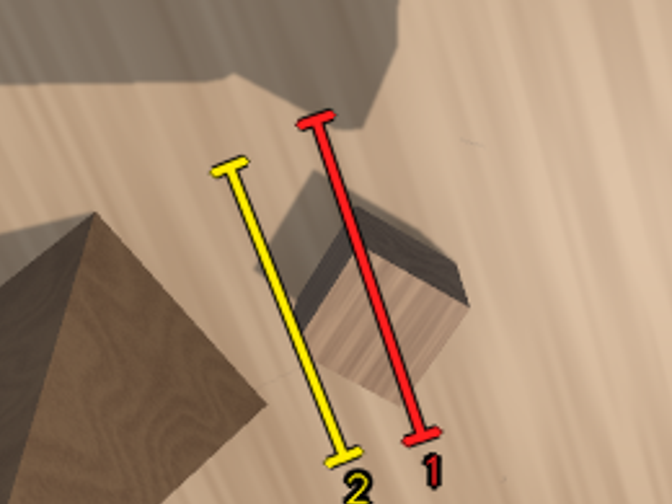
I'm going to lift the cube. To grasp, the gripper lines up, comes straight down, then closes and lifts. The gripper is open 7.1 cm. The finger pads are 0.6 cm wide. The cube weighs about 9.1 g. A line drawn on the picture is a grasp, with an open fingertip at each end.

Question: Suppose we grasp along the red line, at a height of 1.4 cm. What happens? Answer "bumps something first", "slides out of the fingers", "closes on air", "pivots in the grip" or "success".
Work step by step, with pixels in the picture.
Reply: Open fingertips: (315, 119) and (422, 436)
Way in: clear.
The fingers overlap it by 1.1 cm from their tips.
Width at the pads: 3.4 cm
Once gripped, the pads press on it head-on.
Weight: about 9.1 g
Center of mass: (377, 304), 0.1 cm horizontally from the middle of where it's gripped
The pads can hold that.
Answer: success
